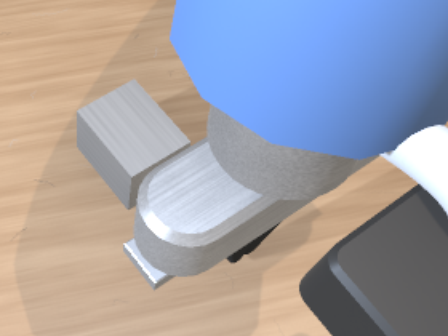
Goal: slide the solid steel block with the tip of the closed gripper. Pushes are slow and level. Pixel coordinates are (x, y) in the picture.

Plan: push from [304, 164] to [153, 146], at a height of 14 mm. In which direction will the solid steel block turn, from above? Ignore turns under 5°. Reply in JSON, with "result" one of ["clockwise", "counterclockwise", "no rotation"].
{"result": "clockwise"}
